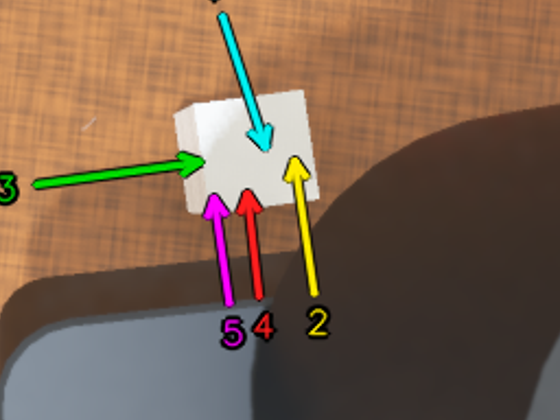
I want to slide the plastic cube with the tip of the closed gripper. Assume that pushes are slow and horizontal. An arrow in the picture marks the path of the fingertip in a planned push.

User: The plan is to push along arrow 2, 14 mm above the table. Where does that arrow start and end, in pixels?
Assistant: From (314, 293) to (294, 160)

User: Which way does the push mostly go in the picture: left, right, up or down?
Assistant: up

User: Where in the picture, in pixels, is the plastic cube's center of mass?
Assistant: (242, 154)

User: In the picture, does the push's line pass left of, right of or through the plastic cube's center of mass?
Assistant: Right of it

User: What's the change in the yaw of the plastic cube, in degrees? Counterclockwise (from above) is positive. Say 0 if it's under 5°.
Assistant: 32
